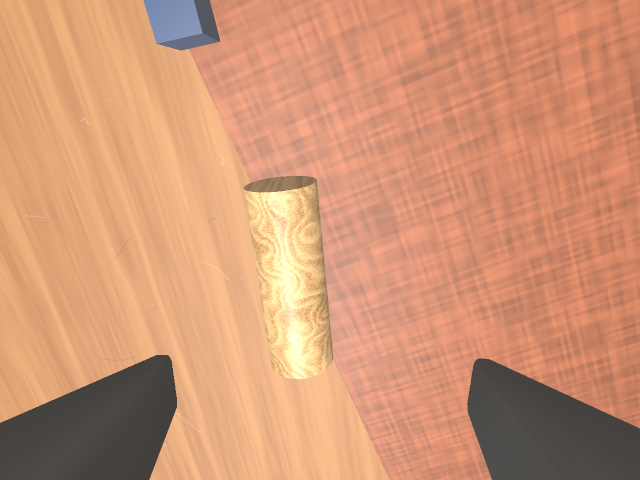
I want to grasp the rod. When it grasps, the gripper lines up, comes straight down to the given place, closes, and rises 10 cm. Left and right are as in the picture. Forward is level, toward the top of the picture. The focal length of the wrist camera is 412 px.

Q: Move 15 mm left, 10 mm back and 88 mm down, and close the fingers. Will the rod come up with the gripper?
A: No

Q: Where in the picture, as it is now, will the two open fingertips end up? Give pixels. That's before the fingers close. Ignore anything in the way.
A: (207, 278) and (376, 280)
